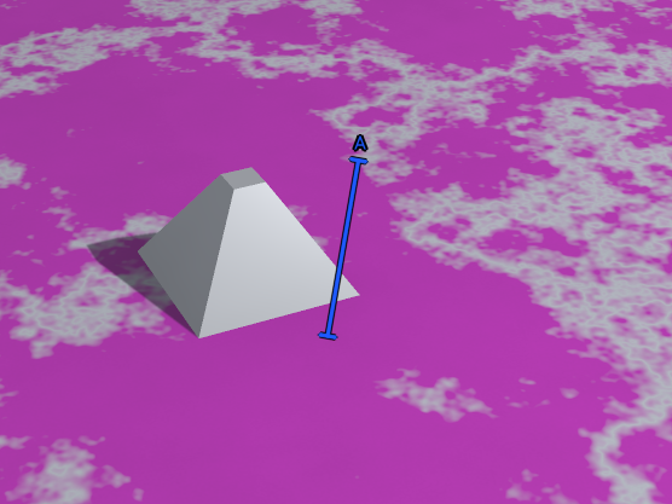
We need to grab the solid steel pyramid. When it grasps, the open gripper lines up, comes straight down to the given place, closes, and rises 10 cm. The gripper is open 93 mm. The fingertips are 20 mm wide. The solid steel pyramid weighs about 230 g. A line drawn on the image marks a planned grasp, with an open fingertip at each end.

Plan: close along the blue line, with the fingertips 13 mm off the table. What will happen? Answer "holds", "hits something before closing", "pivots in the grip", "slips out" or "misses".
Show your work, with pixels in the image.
Open fingertips: (327, 336) and (358, 160)
Way in: clear.
The fingers overlap it by 3 mm from their tips.
They meet a corner or a slope.
That's too steep for friction to hold.
Answer: slips out
